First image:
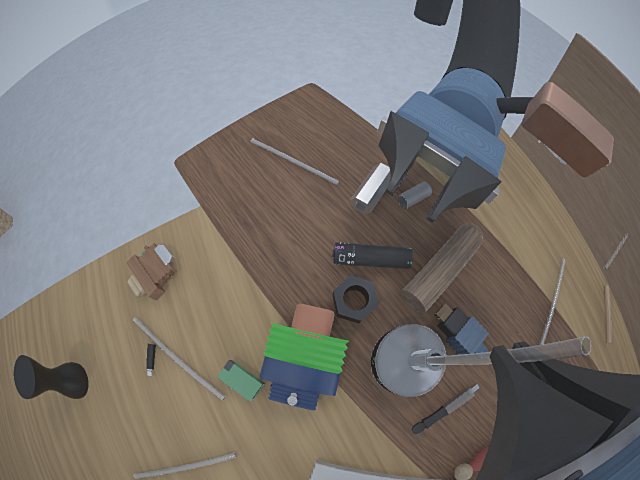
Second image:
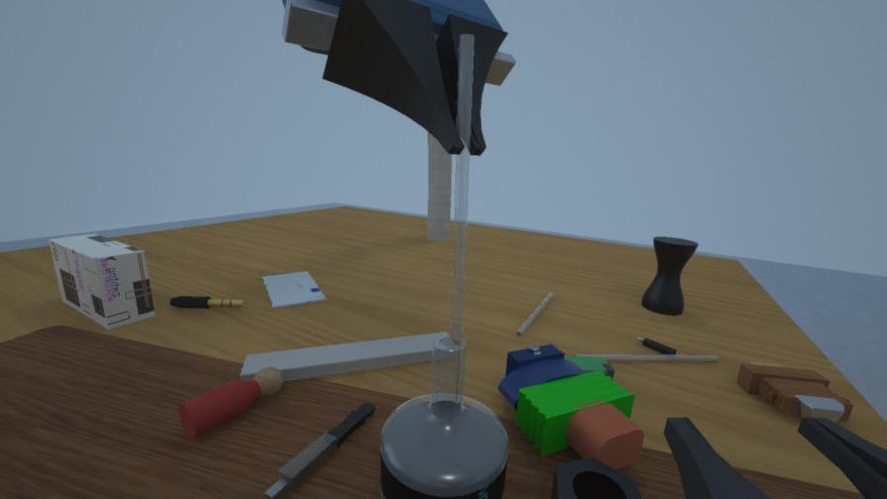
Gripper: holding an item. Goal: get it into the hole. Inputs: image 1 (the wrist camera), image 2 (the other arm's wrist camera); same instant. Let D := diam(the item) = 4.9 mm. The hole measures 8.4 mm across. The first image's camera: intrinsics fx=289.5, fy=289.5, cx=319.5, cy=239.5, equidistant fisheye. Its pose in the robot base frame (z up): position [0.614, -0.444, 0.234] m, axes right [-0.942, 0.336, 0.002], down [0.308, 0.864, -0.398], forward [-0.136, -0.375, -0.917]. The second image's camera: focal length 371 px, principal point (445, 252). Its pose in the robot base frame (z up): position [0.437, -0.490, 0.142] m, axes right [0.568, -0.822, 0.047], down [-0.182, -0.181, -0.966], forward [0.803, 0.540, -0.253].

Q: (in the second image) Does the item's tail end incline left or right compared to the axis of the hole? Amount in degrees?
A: Left, 1°

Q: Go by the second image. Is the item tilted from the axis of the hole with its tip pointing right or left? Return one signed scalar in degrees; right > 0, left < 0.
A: 1

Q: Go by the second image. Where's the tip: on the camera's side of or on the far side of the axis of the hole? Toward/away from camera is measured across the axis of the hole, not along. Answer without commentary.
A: Far side

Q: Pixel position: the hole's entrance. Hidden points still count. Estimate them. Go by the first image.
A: (435, 359)

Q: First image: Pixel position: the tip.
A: (430, 360)

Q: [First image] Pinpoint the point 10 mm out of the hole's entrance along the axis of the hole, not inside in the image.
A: (442, 359)

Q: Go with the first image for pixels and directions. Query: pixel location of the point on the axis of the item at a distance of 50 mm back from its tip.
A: (474, 359)

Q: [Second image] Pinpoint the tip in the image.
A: (456, 337)

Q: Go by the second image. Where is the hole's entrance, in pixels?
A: (449, 341)

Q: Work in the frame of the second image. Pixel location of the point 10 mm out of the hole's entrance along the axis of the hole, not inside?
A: (451, 318)

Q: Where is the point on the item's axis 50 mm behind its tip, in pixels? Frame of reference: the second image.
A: (460, 215)

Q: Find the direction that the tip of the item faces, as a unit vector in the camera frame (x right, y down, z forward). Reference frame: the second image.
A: [-0.02, 0.97, 0.26]

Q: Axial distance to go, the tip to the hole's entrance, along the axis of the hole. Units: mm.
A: 0.9 mm

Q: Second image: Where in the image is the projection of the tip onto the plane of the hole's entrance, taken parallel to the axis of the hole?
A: (456, 339)

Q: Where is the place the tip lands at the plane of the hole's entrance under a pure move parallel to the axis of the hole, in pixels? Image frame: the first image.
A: (430, 360)
